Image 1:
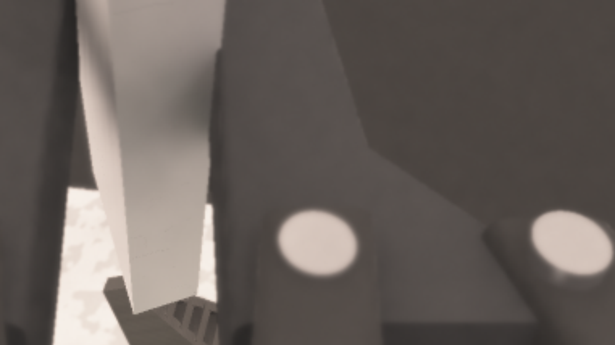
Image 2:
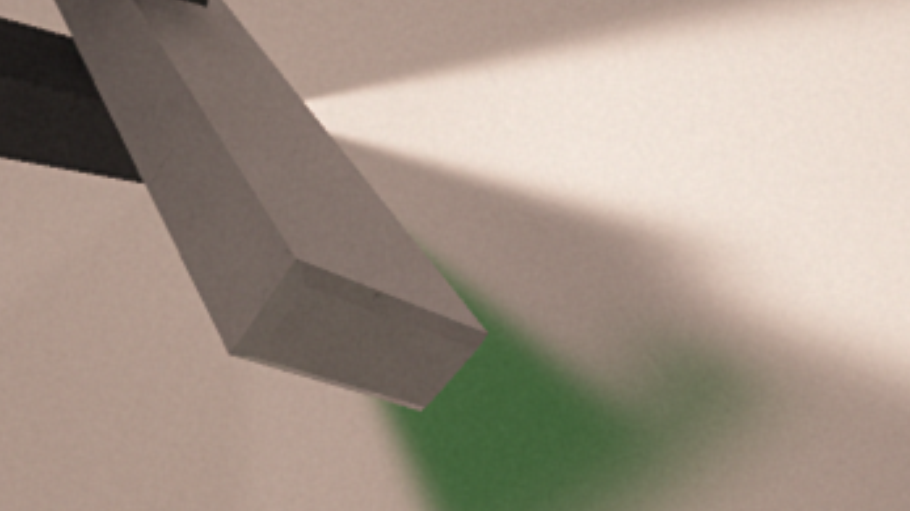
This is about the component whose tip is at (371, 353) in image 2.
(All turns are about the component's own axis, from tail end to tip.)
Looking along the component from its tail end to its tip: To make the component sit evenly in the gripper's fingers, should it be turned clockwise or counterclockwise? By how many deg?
17° clockwise
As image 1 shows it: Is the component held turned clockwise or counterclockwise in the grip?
Counterclockwise
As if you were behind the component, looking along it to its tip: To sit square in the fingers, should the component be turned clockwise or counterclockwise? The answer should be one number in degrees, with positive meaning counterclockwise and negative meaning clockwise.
-17
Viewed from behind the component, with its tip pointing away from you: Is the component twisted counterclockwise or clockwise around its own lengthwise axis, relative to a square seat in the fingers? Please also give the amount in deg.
17° counterclockwise
